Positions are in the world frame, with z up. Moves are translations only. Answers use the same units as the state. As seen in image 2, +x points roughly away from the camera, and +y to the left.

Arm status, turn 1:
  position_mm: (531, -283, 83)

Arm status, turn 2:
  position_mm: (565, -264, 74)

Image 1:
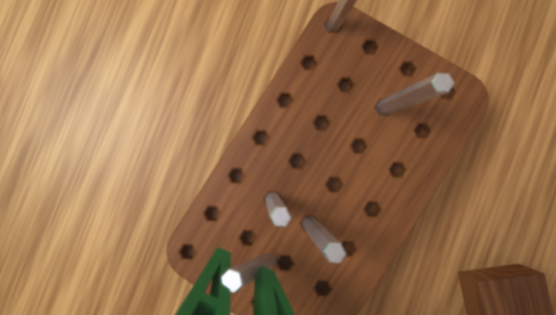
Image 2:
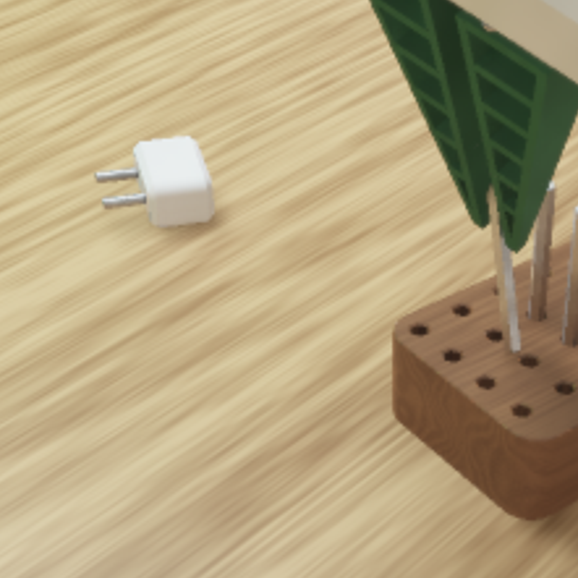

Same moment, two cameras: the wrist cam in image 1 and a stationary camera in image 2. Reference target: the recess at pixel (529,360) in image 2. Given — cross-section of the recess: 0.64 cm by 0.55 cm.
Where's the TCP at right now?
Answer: (565, -264, 74)
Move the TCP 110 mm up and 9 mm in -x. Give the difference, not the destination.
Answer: (-9, 0, 110)
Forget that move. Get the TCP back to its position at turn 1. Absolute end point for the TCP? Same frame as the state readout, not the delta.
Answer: (531, -283, 83)
